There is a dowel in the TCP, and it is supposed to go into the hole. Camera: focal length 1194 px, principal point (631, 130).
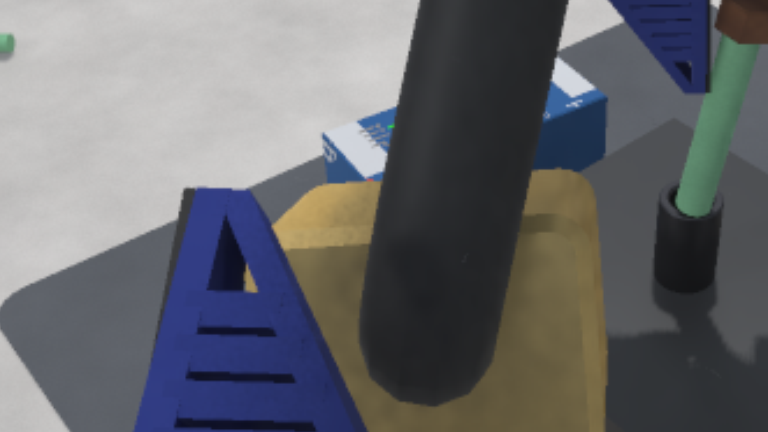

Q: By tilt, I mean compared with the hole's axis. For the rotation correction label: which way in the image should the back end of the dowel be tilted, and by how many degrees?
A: Left, 8°

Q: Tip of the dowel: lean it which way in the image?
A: Right

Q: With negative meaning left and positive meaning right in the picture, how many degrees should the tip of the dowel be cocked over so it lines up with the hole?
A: 8°

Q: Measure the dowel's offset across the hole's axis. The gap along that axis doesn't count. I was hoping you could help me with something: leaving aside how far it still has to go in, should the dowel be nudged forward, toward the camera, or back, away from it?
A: back

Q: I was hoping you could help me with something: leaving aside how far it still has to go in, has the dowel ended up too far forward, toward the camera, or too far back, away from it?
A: forward

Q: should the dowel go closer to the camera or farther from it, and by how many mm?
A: farther from the camera, 3.0 mm
